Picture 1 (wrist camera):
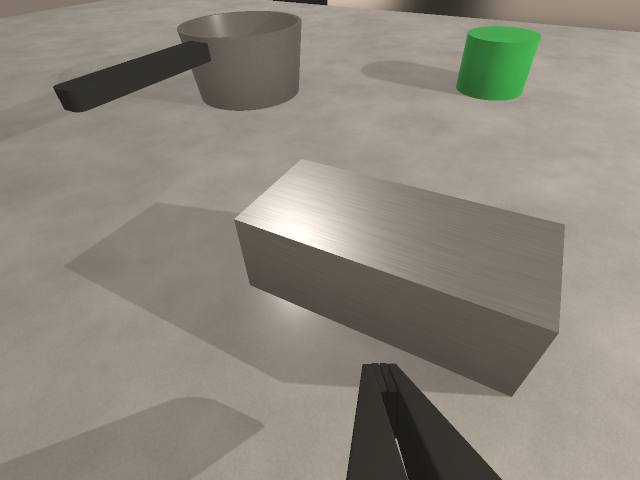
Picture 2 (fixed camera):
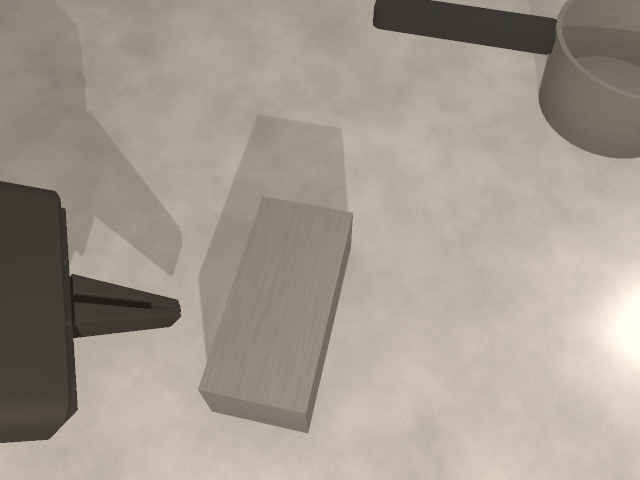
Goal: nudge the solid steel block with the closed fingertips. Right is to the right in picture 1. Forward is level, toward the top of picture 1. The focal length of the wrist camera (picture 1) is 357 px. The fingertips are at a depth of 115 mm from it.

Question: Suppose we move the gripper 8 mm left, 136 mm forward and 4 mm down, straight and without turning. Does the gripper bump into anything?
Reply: Yes

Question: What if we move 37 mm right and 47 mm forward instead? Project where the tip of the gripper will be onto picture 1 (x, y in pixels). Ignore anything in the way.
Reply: [454, 273]

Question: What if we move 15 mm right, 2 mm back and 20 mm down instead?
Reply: [417, 415]

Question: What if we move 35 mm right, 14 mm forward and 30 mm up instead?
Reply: [501, 287]
